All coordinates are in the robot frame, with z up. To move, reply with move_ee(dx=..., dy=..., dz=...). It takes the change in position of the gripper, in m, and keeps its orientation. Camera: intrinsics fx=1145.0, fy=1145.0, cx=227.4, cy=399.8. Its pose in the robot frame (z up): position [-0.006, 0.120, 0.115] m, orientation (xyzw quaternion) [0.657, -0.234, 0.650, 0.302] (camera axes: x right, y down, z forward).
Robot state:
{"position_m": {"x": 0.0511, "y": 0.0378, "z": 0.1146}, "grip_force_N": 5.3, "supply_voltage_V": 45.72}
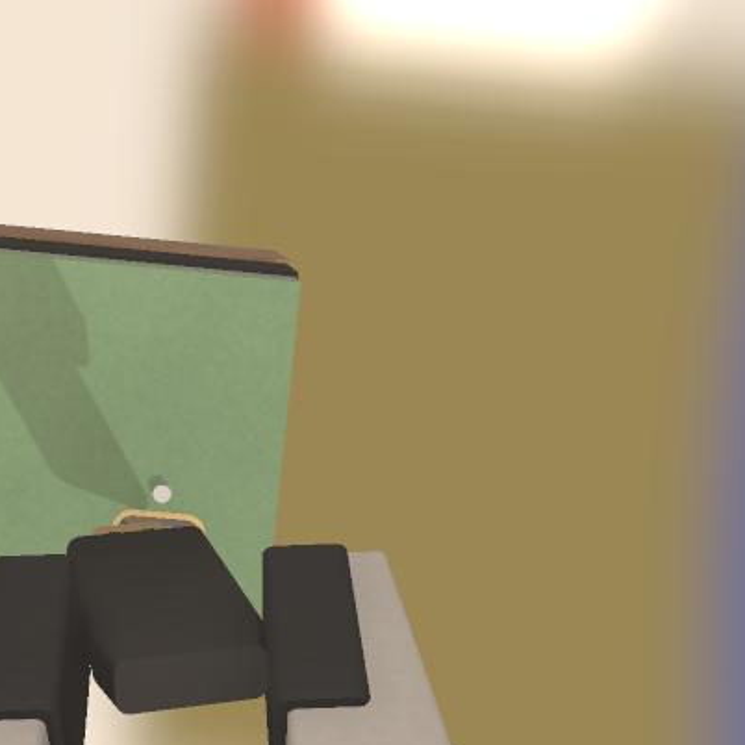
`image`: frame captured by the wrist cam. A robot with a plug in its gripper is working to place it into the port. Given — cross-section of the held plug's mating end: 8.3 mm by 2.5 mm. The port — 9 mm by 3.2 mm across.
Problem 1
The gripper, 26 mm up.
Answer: move_ee(dx=0.0000, dy=0.0000, dz=0.0260)

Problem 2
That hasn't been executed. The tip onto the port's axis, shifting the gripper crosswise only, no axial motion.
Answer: move_ee(dx=0.0000, dy=0.0001, dz=0.0033)
